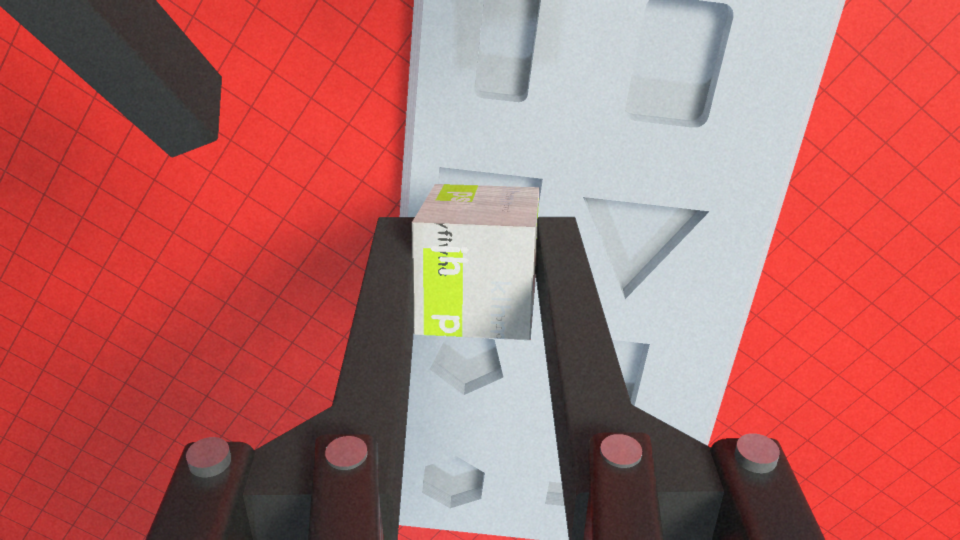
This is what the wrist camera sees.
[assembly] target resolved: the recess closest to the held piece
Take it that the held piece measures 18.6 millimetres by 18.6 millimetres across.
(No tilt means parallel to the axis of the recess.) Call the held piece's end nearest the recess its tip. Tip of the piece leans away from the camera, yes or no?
Yes
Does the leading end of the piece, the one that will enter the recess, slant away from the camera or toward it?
away
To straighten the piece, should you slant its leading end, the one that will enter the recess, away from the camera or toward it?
toward
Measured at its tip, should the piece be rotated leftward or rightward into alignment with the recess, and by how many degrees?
Leftward, 4°
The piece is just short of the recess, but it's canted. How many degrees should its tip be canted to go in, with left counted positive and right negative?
+4°
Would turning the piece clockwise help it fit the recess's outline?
Yes.
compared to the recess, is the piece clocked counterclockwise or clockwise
counterclockwise
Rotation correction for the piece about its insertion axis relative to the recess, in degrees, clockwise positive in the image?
+6
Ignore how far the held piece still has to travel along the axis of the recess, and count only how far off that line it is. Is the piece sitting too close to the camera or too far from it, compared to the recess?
Too close
